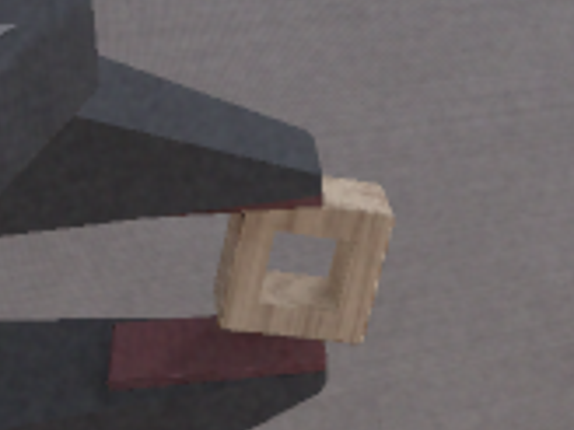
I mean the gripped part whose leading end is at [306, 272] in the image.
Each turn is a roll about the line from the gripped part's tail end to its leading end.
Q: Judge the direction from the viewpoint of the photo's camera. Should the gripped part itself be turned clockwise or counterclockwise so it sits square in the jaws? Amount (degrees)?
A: counterclockwise, 14°
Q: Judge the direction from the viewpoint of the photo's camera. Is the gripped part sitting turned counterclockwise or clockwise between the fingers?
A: clockwise
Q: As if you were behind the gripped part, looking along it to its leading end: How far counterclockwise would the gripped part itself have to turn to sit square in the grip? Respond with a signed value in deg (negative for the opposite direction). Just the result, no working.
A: -14
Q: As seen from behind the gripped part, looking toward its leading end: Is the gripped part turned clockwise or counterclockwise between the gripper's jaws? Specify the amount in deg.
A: counterclockwise, 14°
